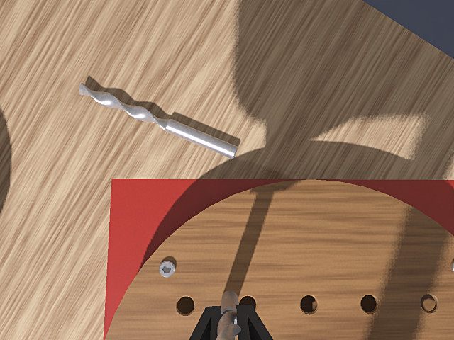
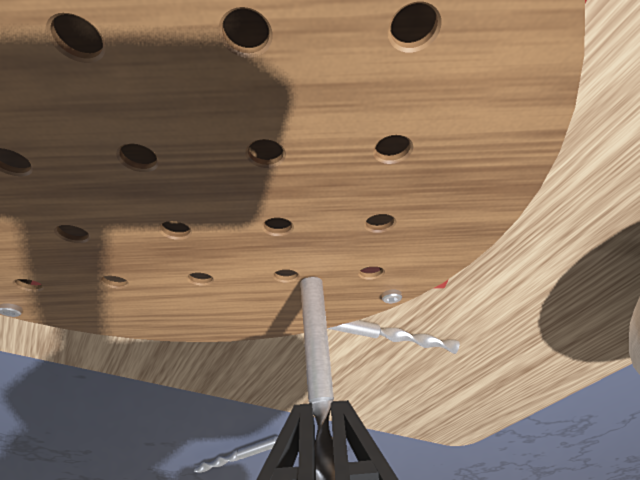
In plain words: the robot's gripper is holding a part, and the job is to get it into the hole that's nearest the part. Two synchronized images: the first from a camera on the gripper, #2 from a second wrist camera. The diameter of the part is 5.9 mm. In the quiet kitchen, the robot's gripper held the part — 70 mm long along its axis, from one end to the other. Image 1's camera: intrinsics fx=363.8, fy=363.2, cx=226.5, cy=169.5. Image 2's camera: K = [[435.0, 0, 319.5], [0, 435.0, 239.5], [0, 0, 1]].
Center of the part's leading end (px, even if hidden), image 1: (229, 298)
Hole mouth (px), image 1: (247, 305)
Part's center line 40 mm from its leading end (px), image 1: (229, 326)
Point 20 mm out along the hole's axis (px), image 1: (254, 317)
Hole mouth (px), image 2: (286, 276)
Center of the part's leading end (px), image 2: (311, 280)
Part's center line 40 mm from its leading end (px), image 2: (324, 443)
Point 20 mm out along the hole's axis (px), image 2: (285, 350)
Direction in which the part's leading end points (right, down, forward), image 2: [-0.08, -0.83, 0.55]
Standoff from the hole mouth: 0.3 mm
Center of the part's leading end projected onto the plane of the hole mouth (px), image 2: (311, 279)
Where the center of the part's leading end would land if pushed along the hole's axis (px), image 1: (229, 298)

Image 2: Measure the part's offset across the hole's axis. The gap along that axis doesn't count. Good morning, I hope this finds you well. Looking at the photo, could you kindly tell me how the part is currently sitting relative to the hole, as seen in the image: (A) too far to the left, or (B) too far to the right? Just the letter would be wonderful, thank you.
B

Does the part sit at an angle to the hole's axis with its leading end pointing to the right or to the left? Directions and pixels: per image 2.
Left

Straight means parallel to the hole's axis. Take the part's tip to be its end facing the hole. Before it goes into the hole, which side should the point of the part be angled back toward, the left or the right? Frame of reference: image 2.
It should be angled back toward the right.

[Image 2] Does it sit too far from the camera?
Yes.
